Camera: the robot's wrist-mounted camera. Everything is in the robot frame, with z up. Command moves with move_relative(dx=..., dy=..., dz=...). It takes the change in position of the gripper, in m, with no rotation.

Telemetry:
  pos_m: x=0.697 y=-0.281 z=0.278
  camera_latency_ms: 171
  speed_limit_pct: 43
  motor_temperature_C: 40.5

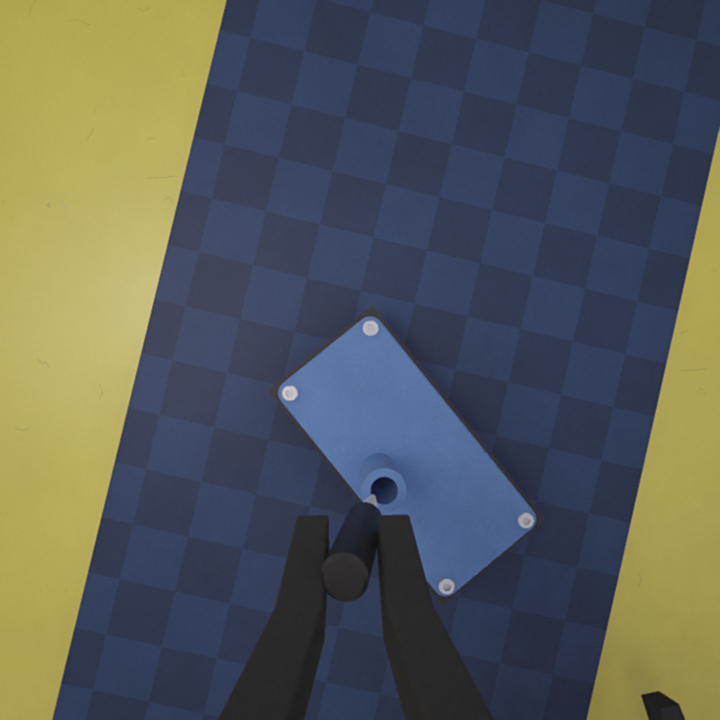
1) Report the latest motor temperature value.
40.5 C
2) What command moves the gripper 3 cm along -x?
move_relative(dx=-0.030, dy=0.000, dz=0.000)
